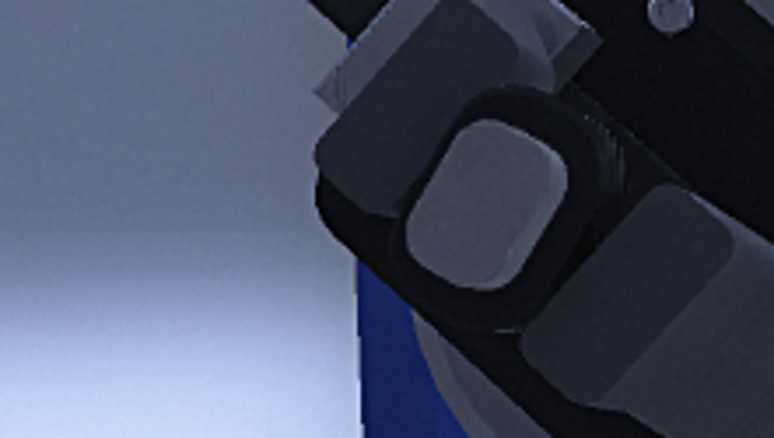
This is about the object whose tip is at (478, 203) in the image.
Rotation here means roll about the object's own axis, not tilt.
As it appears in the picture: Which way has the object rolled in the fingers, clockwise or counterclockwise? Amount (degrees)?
Counterclockwise, 11°
